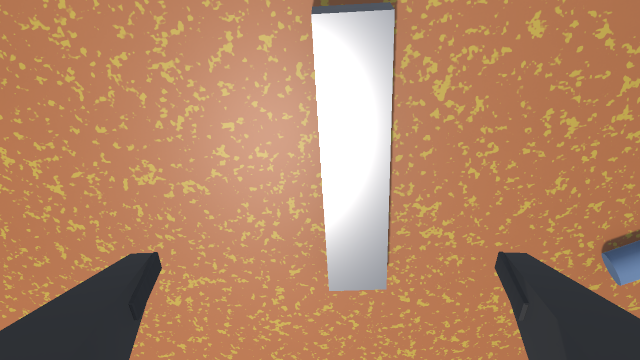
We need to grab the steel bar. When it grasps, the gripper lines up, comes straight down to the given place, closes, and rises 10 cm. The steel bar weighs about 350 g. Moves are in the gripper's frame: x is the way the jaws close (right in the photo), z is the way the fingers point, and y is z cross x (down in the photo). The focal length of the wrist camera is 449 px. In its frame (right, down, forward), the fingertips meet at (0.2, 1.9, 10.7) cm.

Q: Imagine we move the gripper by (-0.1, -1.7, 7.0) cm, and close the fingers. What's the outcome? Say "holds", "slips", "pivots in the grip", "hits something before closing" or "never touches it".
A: never touches it

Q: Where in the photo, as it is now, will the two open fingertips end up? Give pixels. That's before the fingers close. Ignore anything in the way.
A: (210, 87) and (438, 86)
